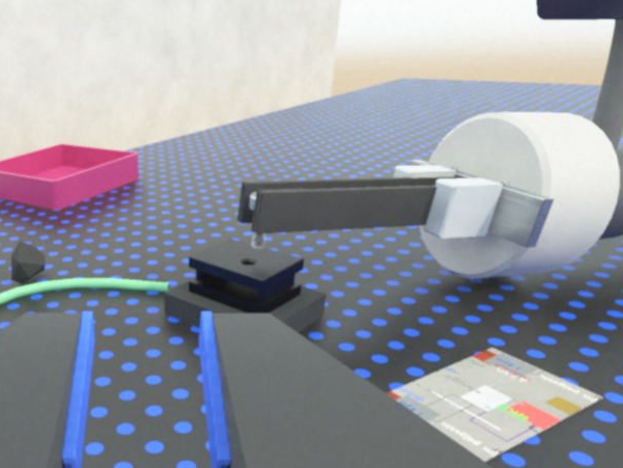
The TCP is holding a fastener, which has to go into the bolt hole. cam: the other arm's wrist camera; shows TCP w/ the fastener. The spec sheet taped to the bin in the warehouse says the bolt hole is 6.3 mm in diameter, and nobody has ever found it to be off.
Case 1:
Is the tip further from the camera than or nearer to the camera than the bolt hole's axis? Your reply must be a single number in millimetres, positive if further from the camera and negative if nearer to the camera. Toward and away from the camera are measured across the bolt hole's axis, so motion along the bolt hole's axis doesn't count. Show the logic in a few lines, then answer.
Tip at x=258, y=246, bolt hole at x=248, y=261
Gap along the axis ≈ 7.2 mm
Pushed straight in, it lands at x=257, y=260
Its miss has a component of 1.9 px further from the camera
Scale that way ≈ 0.77 px/mm
Offset = 1.9 / 0.77 = 2.5 mm
Answer: 2.5
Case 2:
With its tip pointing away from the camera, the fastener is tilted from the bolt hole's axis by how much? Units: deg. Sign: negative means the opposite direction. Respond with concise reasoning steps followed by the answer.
If it were straight, the fastener would be seen about 69° from end-on
It's seen about 67° from end-on
Its top leans 69 - 67 = 2° nearer to the camera, so its tip points further from the camera
Answer: 2
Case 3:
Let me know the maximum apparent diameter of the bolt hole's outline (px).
13
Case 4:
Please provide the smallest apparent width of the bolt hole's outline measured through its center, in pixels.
5
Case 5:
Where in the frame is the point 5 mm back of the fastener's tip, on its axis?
x=258, y=236
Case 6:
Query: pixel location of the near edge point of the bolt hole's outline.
x=248, y=264
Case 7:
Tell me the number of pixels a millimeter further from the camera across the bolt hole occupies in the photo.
0.8
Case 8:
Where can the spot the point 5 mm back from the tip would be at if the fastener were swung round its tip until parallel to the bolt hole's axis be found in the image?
x=258, y=236
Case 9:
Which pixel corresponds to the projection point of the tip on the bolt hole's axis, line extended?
x=249, y=248
